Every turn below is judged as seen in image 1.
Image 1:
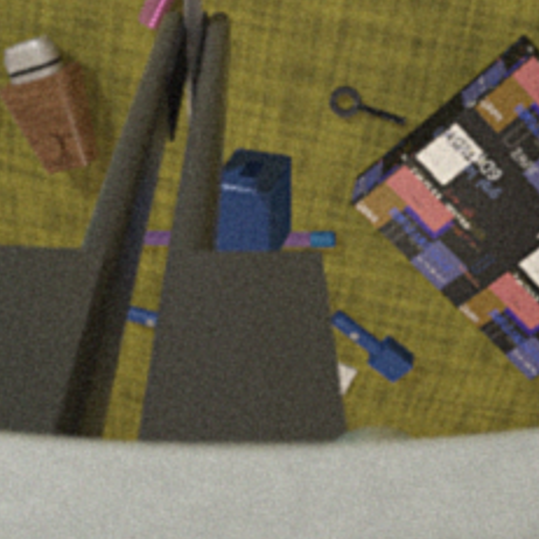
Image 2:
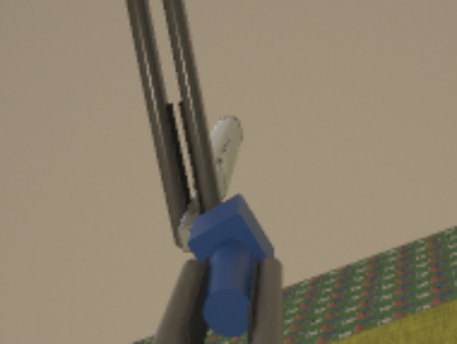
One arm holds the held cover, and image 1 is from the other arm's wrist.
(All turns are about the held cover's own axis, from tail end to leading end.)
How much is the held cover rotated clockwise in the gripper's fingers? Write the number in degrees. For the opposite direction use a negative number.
28
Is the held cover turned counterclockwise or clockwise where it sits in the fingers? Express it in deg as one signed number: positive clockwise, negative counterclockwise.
28
